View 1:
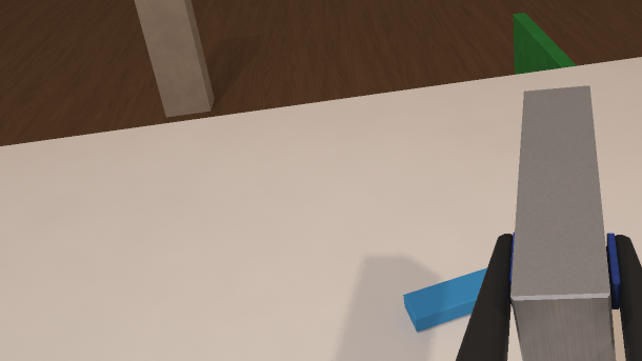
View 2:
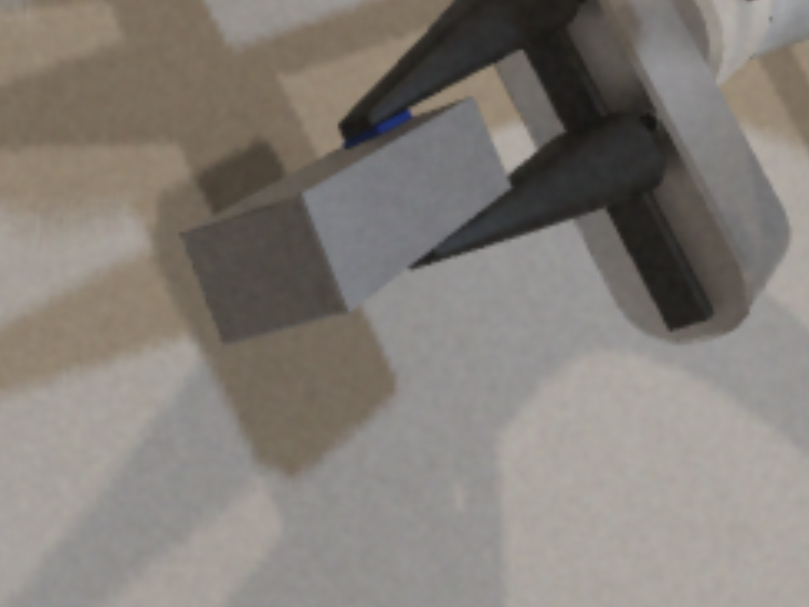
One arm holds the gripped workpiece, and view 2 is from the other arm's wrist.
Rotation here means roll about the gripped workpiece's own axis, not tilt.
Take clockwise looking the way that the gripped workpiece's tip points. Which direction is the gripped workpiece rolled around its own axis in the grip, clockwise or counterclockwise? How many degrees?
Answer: 5° counterclockwise
